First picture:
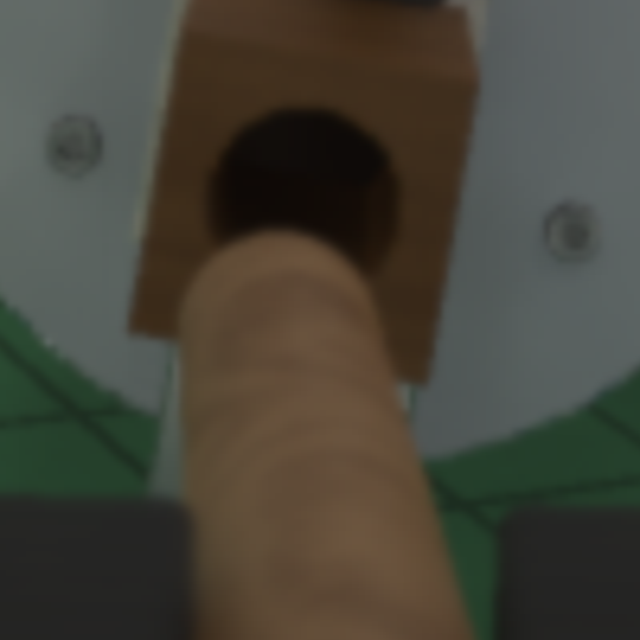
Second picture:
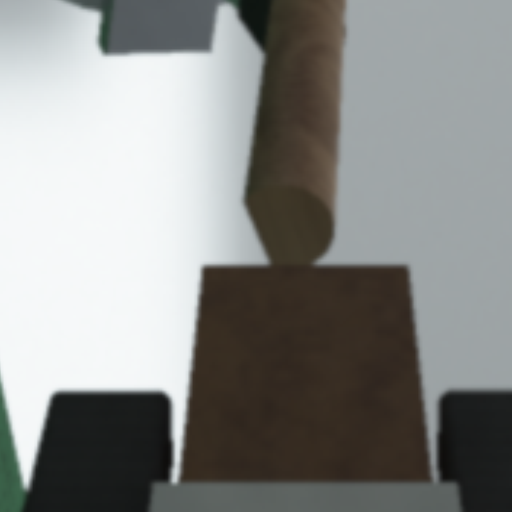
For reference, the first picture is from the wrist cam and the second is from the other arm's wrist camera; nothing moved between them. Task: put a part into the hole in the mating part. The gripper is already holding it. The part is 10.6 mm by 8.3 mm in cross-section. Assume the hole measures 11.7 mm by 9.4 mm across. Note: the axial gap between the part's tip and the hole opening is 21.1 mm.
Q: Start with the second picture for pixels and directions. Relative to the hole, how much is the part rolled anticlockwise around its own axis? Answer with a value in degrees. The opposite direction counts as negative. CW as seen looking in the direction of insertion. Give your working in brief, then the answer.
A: Across its tip, its midline runs from (247, 238) to (321, 217)
Matched to the hole, that would run from (244, 226) to (324, 229)
So it's rolled about 20° clockwise
So: -20
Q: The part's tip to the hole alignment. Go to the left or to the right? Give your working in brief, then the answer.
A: Tip at (284, 228), hole at (305, 352)
Gap along the axis ≈ 21.1 mm
Pushed straight in, it lands at (281, 358)
Its miss has a component of 24.0 px to the left
Scale that way ≈ 10.99 px/mm
Offset = 24.0 / 10.99 = 2.2 mm
So: right
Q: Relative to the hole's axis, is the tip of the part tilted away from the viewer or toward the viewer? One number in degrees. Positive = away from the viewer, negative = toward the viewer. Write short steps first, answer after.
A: Tip at (284, 228)
30 mm back along its center line: (299, 78)
If it were straight, that would be at (287, 90)
The difference has a component of 12.6 px toward the viewer
At about 7.35 px/mm, that's 12.6 / 7.35 = 1.7 mm
Its back end leans asin(1.7 / 30) = 3° that way, so its tip points away from the viewer
So: 3
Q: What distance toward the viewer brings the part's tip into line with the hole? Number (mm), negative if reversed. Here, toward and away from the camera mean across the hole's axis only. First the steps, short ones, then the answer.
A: The second picture: tip at (284, 228), hole at (305, 352)
The first picture: tip at (277, 334), hole at (303, 207)
Let g be the gap along the axis, d the offset away from the second picture's camera, and s the offset to the right in the second picture
s ≈ -2.2 mm
In the second picture it looks 12.2 mm out along the axis: 0.6 g - 0.8 d - 0.01 s = 12.2
In the first picture it looks -0.8 mm across the axis (right is positive): -1.0 d + 0.08 s = -0.8
Solving: g = 21.1 mm, d = 0.6 mm
So: 0.6
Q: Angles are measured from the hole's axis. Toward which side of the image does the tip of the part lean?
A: Left
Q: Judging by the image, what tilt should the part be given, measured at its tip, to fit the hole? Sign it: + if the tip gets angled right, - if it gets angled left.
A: 3°
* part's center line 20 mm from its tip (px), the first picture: (293, 429)
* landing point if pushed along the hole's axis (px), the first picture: (287, 242)
